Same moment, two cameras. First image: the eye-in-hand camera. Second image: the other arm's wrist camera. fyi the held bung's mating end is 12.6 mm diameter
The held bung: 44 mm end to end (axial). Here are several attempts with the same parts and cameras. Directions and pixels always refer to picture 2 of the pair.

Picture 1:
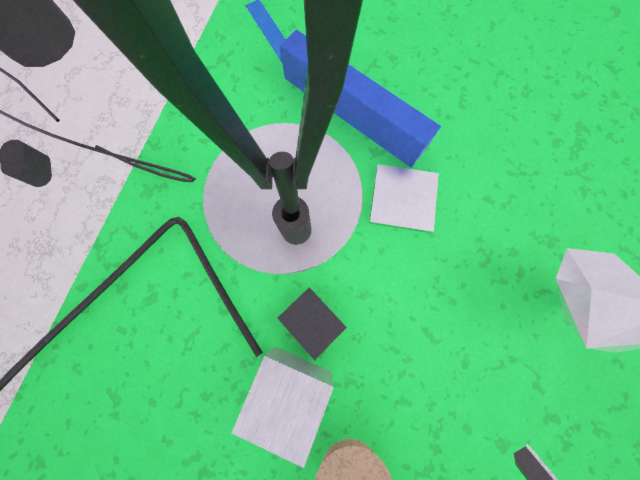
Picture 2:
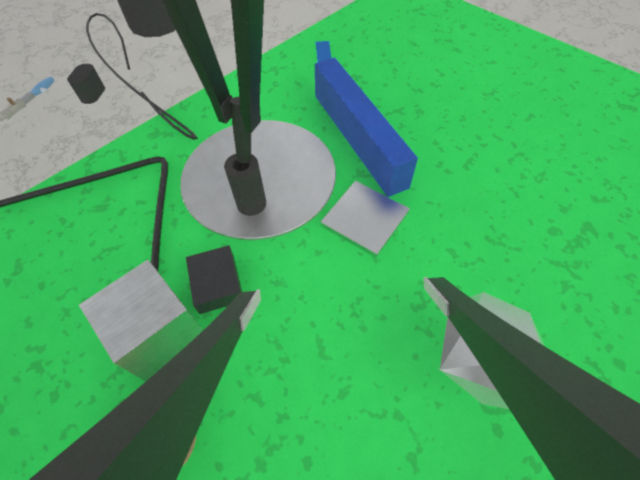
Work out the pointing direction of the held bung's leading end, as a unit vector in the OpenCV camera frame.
[-0.07, 0.74, 0.67]

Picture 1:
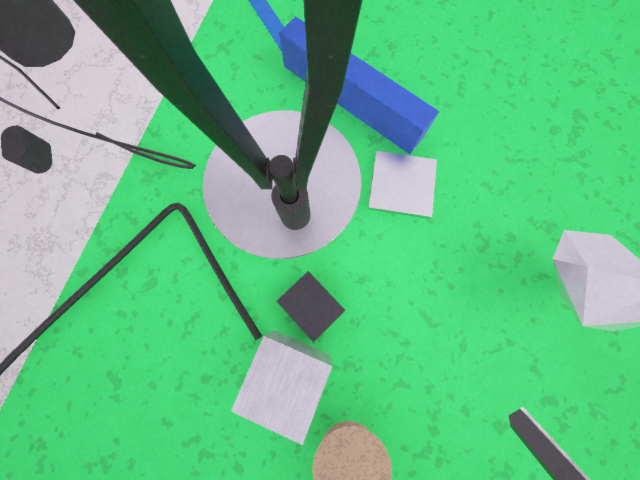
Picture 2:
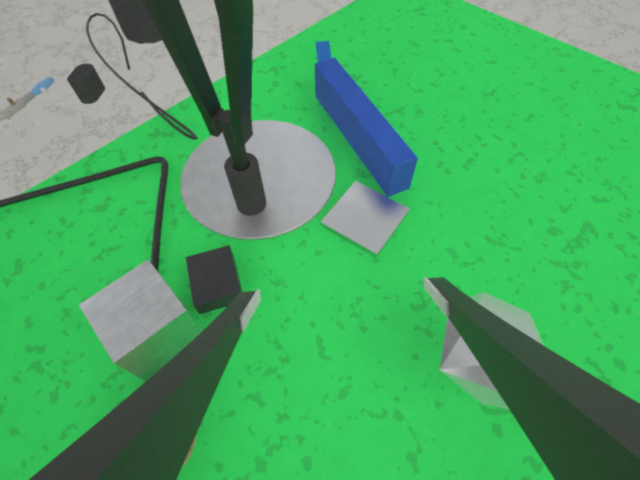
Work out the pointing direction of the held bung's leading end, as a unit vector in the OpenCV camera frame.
[0.02, 0.53, 0.85]

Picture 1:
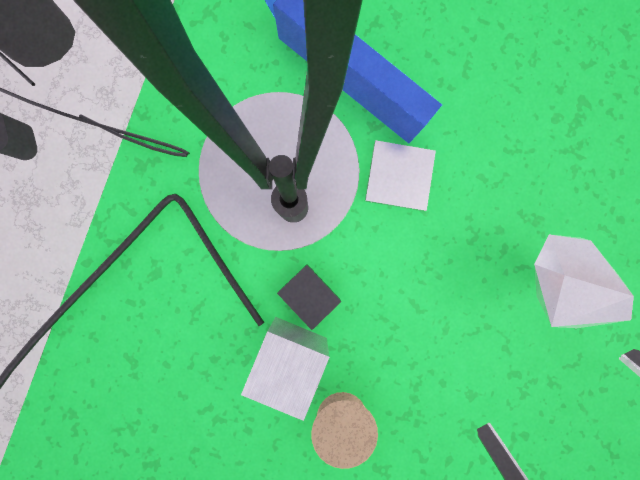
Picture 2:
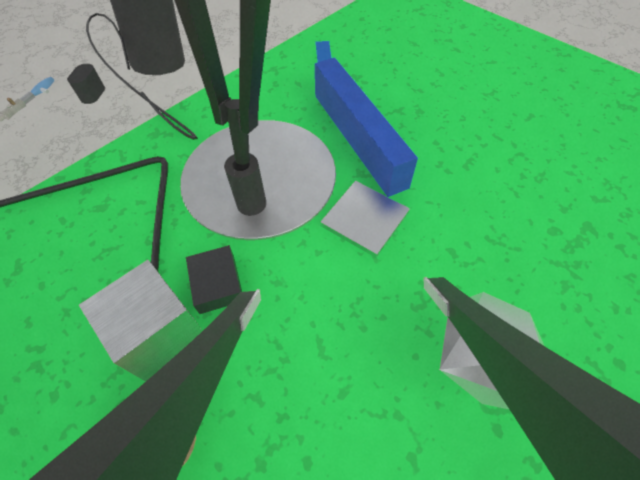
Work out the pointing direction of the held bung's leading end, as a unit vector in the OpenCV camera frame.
[-0.04, 0.68, 0.73]

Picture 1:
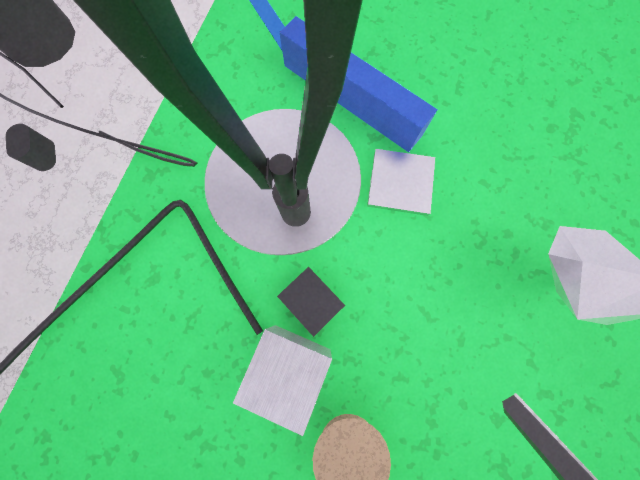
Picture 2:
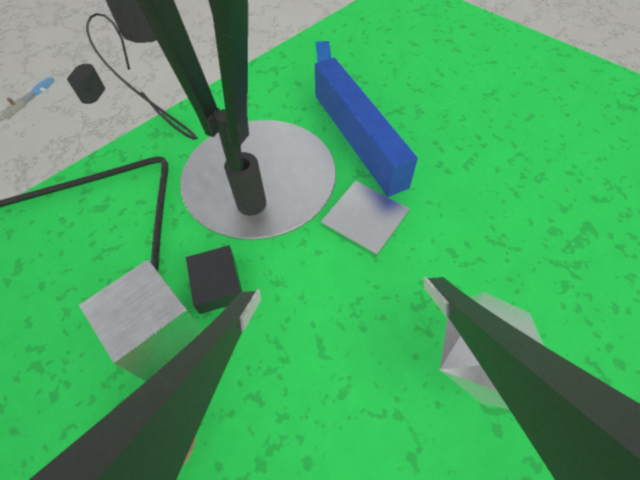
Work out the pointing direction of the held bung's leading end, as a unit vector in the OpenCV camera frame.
[-0.02, 0.60, 0.80]

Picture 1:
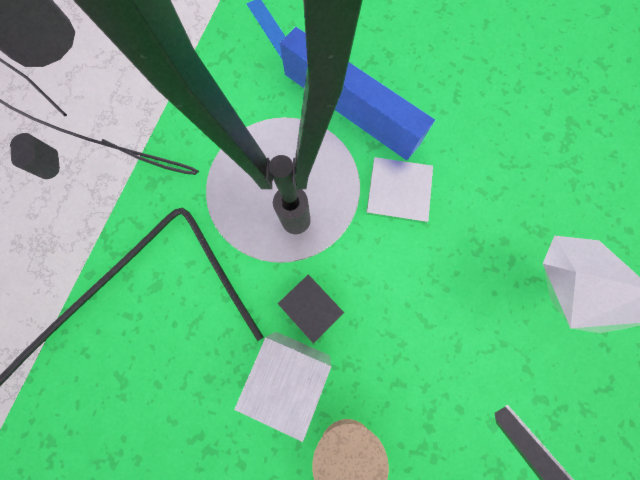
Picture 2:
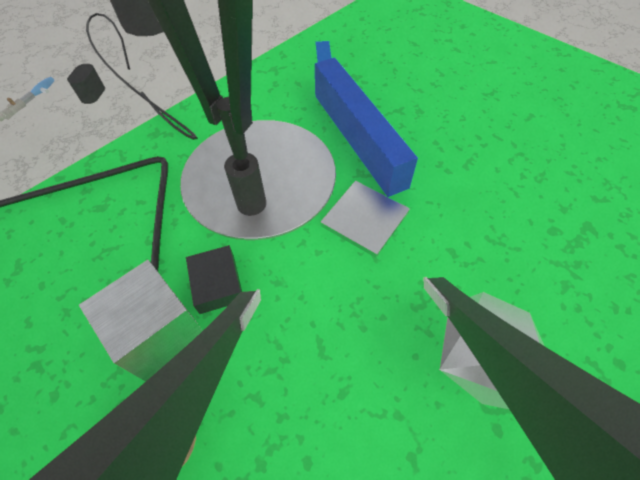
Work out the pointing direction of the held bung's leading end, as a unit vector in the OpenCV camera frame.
[0.02, 0.53, 0.85]
